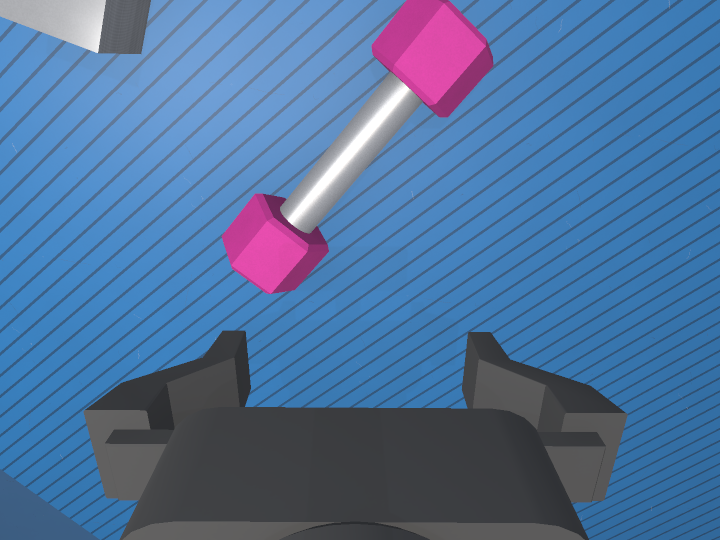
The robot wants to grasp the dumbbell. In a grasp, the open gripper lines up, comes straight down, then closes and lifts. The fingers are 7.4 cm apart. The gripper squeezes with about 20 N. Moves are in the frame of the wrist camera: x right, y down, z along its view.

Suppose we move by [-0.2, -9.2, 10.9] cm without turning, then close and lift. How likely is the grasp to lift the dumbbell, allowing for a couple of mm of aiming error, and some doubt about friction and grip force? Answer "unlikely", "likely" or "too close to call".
unlikely

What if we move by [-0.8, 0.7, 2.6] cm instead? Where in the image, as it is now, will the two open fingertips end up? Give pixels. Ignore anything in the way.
[242, 366] and [429, 368]

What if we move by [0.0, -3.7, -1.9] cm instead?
[233, 251] and [477, 253]

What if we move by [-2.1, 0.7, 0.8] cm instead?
[194, 377] and [400, 378]

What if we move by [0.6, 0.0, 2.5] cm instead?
[278, 349] and [467, 350]
